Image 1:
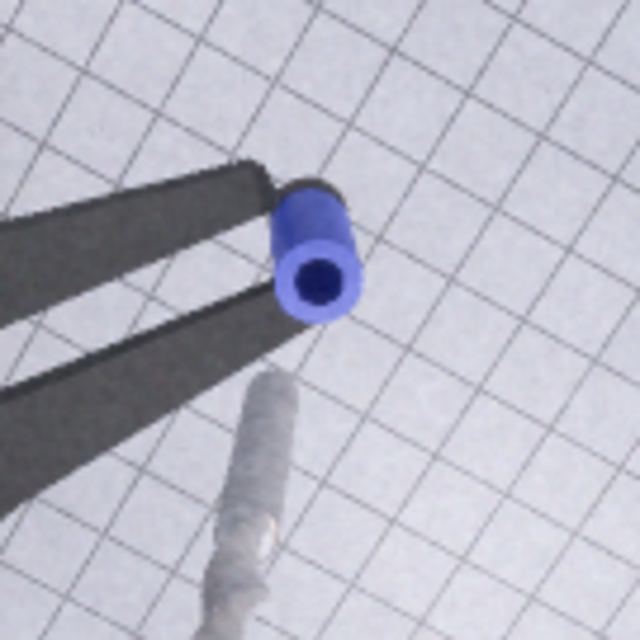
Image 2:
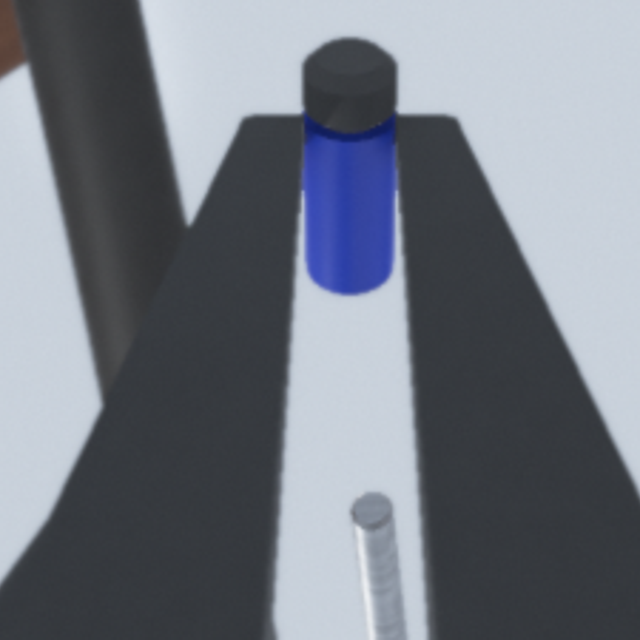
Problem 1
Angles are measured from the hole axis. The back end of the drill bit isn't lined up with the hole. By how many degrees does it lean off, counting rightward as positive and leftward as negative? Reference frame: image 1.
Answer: -5°
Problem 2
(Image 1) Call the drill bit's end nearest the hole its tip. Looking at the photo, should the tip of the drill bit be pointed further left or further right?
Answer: It should be pointed further left.
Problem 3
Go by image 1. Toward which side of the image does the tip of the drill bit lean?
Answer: Right
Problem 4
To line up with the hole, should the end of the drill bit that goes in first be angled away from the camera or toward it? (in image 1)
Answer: toward
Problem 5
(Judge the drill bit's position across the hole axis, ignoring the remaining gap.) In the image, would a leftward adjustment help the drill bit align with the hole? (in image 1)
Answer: No
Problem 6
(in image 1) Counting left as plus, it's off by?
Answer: 6 mm
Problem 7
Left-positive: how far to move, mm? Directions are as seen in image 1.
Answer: -6 mm
